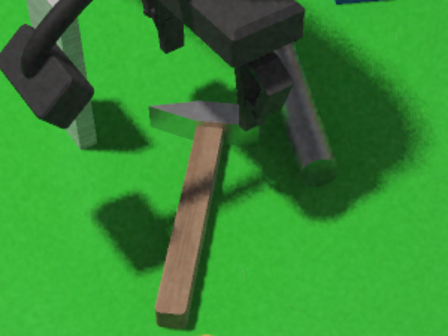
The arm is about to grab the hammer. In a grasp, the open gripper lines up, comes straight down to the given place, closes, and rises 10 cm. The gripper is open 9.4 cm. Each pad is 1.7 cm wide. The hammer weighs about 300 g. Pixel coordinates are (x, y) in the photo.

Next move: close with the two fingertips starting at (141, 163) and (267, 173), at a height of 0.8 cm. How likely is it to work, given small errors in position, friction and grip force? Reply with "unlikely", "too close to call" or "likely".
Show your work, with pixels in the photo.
Way in: clear.
The fingers overlap it by 0.9 cm from their tips.
Width at the pads: 1.9 cm
Once gripped, the pads press on it head-on.
Weight: about 300 g
Center of mass: (213, 133), 3.5 cm horizontally from the middle of where it's gripped
The pads can hold that.
Answer: likely
